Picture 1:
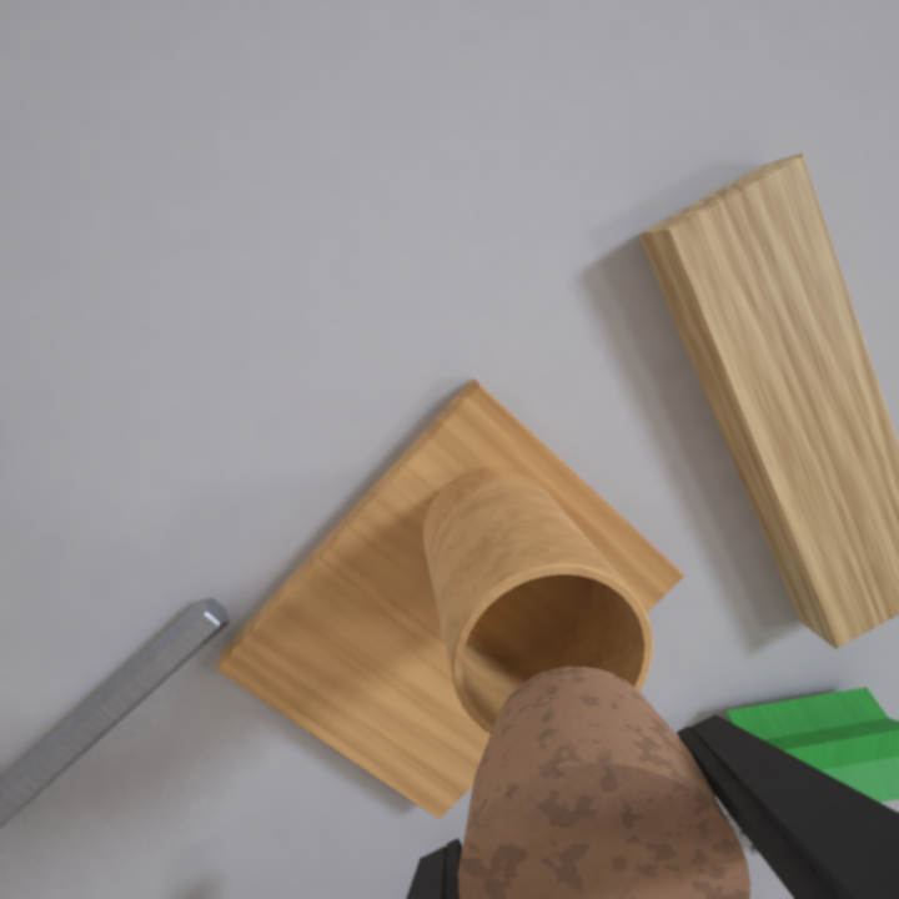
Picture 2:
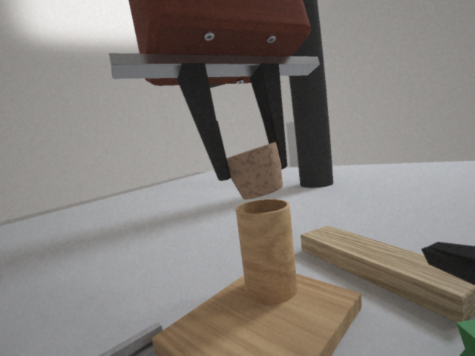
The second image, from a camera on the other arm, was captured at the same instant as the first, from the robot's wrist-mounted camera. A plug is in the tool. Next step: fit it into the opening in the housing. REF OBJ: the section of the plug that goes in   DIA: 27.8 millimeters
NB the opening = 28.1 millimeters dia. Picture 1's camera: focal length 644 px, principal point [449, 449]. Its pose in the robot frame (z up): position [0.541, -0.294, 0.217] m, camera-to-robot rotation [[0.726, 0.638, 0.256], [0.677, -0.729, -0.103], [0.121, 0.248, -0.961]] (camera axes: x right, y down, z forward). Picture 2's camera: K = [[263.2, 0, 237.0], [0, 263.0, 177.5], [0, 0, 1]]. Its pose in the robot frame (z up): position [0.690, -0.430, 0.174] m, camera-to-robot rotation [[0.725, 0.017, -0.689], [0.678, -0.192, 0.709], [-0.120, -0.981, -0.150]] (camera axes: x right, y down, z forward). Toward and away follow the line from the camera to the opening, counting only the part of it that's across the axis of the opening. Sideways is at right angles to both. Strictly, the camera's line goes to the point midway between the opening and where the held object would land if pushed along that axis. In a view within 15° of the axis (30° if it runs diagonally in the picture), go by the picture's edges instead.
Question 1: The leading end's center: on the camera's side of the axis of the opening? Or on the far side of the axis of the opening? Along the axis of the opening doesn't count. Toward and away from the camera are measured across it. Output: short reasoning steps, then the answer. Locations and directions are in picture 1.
Picture 1: leading end at [576, 741], opening at [554, 660]
Picture 2: leading end at [262, 191], opening at [262, 205]
Let g be the gap along the axis, d the offset away from picture 1's camera, and s the offset to the right in picture 1
s ≈ -2.1 mm
In picture 1 it looks 10.6 mm out along the axis: 0.59 g + 0.81 d + 0.01 s = 10.6
In picture 2 it looks 7.5 mm out along the axis: 0.96 g - 0.23 d + 0.12 s = 7.5
Solving: g = 9.5 mm, d = 6.2 mm
Final answer: far side
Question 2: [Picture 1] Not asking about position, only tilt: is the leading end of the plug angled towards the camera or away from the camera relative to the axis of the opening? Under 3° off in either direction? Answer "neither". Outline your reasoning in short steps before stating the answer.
Leading end at [576, 741]
20 mm back along its center line: [596, 862]
If it were straight, that would be at [633, 867]
The difference has a component of 17.3 px towards the camera
At about 7.14 px/mm, that's 17.3 / 7.14 = 2.4 mm
Its rear end leans asin(2.4 / 20) = 7° that way, so its leading end points away from the camera
Final answer: away
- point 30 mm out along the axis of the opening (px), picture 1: [634, 822]
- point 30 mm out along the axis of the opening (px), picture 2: [256, 153]
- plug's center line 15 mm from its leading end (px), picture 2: [254, 165]
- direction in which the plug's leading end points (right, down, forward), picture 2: [0.32, 0.94, 0.10]
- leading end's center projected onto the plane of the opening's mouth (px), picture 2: [264, 208]
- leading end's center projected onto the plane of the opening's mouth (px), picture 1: [556, 698]
